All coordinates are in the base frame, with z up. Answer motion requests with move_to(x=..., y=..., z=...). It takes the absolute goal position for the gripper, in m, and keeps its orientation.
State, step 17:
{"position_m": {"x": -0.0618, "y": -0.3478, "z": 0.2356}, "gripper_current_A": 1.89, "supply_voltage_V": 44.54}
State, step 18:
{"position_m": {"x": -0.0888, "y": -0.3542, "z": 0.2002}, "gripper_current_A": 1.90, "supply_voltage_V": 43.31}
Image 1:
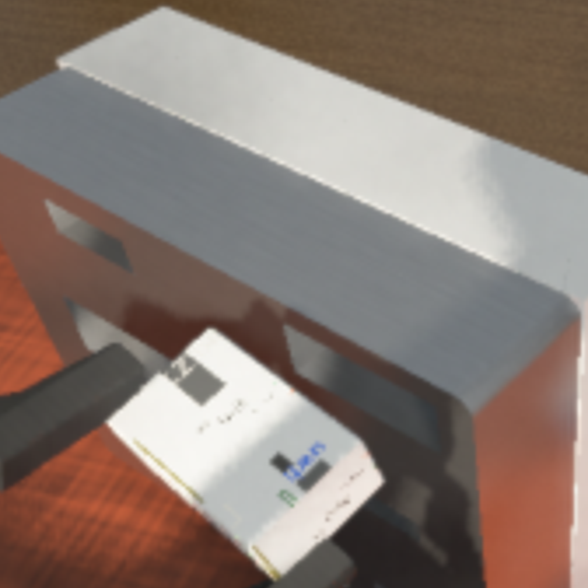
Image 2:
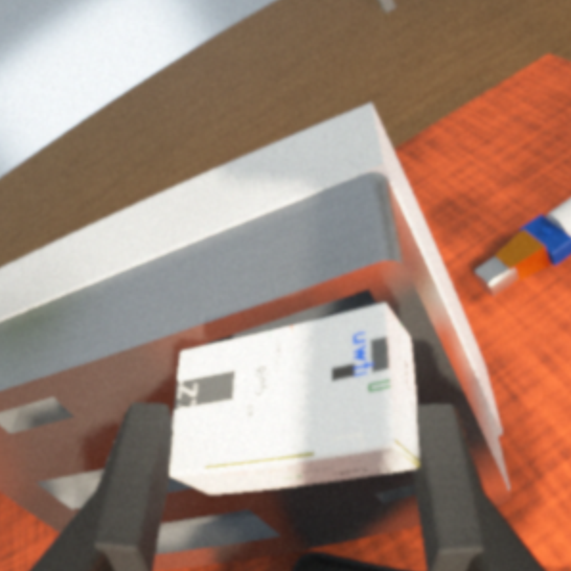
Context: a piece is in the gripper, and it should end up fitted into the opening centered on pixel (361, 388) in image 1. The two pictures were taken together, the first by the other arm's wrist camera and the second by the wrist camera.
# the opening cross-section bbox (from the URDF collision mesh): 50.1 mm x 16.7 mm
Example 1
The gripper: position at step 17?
{"x": -0.0618, "y": -0.3478, "z": 0.2356}
